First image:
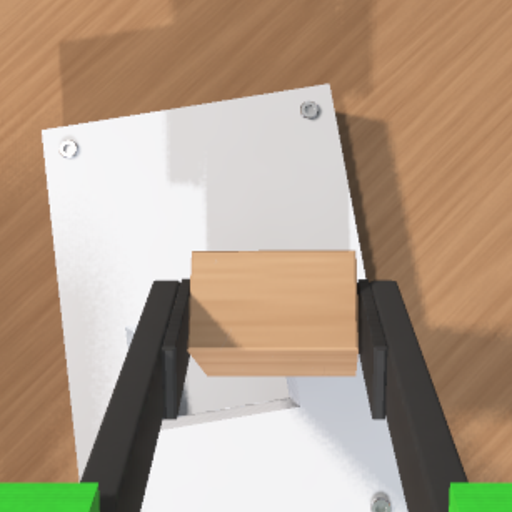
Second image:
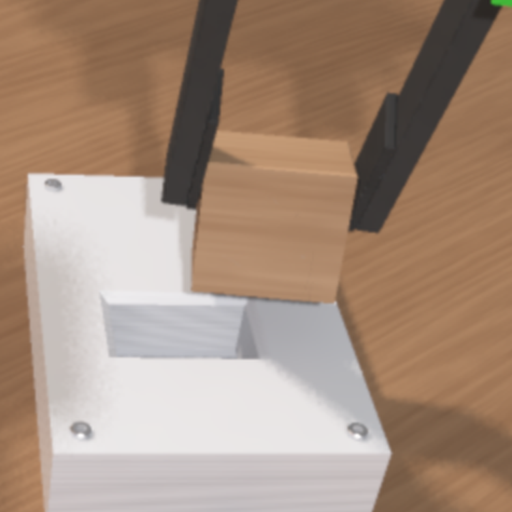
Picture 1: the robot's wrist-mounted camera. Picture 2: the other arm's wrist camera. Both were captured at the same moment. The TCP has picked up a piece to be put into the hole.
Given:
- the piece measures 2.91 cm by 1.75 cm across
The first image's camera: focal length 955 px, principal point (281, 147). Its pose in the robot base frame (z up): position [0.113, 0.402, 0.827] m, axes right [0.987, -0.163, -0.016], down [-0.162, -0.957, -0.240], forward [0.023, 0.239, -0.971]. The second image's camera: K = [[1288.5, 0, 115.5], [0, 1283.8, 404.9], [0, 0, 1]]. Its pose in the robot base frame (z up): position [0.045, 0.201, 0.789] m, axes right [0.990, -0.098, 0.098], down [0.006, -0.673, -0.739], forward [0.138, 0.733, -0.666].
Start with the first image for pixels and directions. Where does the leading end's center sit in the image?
(281, 332)
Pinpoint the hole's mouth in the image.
(211, 366)
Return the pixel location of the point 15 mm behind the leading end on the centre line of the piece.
(277, 315)
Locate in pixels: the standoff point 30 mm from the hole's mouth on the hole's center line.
(196, 363)
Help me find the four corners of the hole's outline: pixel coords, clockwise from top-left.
(135, 334), (275, 310), (289, 398), (146, 422)
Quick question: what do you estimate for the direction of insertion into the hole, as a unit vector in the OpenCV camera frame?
[0.02, 0.24, 0.97]
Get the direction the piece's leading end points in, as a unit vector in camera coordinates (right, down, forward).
[0.05, 0.39, 0.92]
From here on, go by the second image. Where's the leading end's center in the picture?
(260, 278)
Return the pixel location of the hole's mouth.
(183, 324)
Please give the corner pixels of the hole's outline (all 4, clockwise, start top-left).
(109, 296), (245, 299), (261, 353), (117, 351)
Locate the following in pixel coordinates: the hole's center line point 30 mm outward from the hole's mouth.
(204, 203)
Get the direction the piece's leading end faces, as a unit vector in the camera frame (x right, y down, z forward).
[-0.07, 0.84, 0.54]
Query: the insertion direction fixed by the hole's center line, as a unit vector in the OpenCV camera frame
[-0.10, 0.74, 0.67]
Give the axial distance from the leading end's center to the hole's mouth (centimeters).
0.93
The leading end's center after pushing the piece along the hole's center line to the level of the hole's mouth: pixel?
(253, 313)
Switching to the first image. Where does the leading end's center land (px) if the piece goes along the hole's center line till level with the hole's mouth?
(282, 334)
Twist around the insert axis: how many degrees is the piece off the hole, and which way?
10°, clockwise
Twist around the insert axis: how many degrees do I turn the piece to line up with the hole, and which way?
10°, counterclockwise
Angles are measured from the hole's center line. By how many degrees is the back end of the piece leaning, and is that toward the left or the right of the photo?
2°, toward the left.
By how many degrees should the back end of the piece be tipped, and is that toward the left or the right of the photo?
2°, toward the right.
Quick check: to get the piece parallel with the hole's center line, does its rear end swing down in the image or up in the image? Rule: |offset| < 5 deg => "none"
down
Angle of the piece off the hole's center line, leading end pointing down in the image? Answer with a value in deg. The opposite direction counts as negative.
9
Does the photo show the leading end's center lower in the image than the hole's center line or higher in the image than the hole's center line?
higher
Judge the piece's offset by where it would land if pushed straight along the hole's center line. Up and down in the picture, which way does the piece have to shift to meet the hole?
Down
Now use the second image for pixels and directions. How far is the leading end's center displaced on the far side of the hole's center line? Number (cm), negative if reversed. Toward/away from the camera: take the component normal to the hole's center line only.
0.80
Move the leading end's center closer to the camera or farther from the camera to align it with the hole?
closer
